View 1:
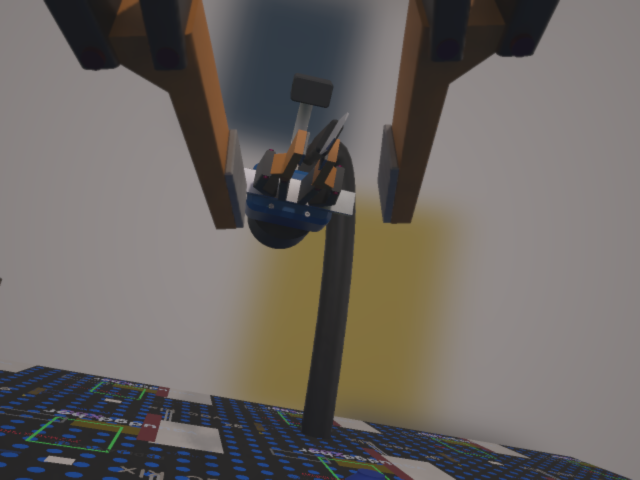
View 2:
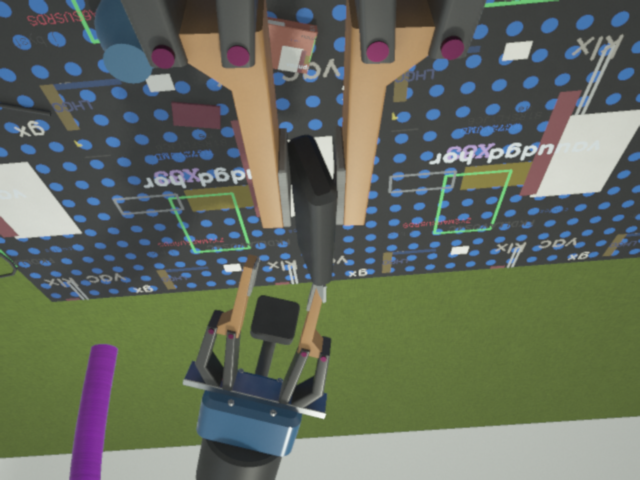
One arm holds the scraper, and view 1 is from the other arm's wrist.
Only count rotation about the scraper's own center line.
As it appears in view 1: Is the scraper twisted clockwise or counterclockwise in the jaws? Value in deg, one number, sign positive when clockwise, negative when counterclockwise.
18

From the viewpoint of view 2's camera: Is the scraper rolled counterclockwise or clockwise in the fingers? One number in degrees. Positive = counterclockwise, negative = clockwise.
18

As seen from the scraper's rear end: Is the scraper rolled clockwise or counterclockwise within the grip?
counterclockwise
